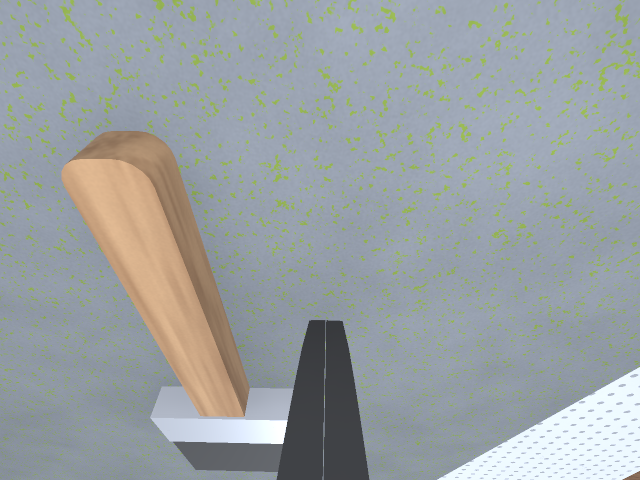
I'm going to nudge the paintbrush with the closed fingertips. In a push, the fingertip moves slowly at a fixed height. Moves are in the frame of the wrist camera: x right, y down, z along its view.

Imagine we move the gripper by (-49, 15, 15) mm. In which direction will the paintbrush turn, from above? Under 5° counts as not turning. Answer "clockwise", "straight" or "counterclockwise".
counterclockwise
